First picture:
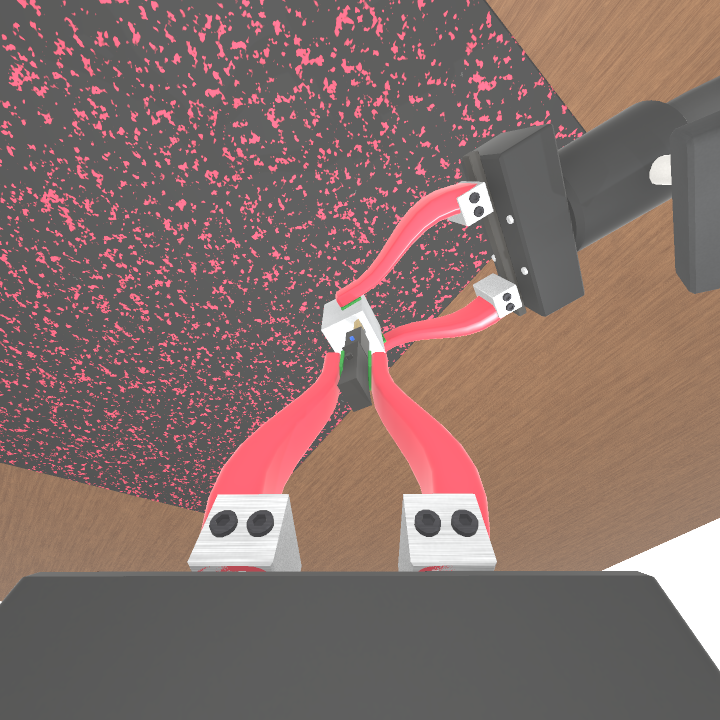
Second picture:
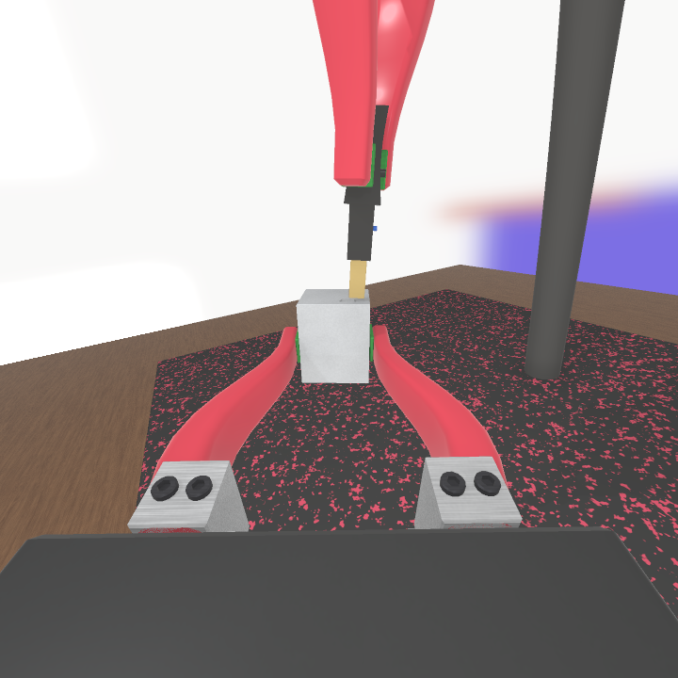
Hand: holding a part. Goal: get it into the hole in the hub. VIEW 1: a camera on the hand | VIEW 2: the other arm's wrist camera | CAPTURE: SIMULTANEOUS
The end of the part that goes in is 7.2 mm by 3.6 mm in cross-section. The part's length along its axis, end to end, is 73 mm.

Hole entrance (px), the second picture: [347, 300]
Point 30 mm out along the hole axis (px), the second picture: [347, 232]
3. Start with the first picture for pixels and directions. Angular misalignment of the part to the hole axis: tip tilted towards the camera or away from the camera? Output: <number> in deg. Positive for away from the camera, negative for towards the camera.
2
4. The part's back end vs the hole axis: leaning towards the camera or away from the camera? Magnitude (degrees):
2° towards
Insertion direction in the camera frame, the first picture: [-0.05, -0.53, 0.84]
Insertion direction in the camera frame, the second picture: [0.01, 0.92, 0.40]
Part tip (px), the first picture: [358, 324]
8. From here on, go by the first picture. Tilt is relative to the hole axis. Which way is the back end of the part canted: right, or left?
It's canted left.
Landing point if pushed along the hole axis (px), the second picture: [356, 300]
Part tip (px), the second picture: [356, 297]
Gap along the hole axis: 1.6 mm
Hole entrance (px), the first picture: [360, 328]
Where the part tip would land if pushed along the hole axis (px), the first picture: [358, 323]
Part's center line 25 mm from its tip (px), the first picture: [357, 343]
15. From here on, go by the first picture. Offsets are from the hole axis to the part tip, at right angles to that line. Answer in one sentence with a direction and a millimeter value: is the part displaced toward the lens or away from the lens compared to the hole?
It is displaced 3.9 mm toward the lens.
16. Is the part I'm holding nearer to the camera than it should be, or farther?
It's nearer than it should be.
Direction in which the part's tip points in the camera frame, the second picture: [-0.05, 0.93, 0.37]
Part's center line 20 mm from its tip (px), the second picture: [359, 252]
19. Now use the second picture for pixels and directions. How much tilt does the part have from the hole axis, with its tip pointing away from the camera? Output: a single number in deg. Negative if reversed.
-2
